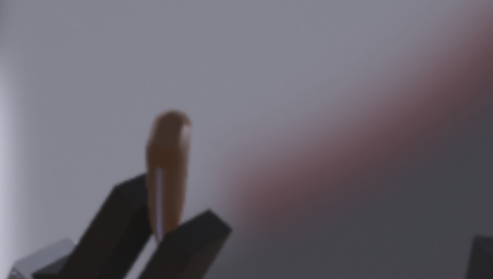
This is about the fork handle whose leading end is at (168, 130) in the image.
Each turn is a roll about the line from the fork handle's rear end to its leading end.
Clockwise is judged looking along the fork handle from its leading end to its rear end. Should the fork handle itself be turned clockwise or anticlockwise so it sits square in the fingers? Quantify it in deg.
Clockwise, 29 degrees

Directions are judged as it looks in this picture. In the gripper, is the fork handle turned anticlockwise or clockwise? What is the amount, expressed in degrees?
Anticlockwise, 29 degrees

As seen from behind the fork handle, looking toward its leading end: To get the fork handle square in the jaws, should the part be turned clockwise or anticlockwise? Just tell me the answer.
Anticlockwise

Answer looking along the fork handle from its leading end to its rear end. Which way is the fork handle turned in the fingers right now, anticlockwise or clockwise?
Anticlockwise
